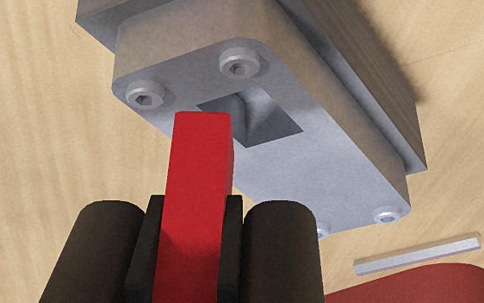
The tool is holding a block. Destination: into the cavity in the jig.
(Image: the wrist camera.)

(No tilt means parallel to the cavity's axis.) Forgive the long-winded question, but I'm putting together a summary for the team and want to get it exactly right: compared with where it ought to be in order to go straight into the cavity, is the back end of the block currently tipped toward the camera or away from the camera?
Away
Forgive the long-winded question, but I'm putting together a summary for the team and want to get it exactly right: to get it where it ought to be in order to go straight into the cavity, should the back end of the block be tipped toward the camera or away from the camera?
Toward
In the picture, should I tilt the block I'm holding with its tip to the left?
Yes
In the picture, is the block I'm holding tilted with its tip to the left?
No
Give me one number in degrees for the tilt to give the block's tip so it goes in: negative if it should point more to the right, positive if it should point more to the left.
+4°
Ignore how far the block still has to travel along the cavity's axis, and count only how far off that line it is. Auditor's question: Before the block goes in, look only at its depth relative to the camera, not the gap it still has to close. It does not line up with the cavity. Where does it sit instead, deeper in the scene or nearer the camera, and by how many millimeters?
Nearer the camera, 8.9 mm
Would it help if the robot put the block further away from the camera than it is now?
Yes
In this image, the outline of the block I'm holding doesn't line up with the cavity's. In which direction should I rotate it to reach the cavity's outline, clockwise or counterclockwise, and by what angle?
Counterclockwise, 27°.
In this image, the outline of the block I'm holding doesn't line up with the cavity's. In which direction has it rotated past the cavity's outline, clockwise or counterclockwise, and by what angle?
Clockwise, 27°.
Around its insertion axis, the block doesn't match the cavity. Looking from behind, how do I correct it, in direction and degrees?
Counter-clockwise by 27°
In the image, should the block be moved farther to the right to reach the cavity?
Yes
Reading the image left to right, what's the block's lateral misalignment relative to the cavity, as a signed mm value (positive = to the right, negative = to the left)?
-7.6 mm
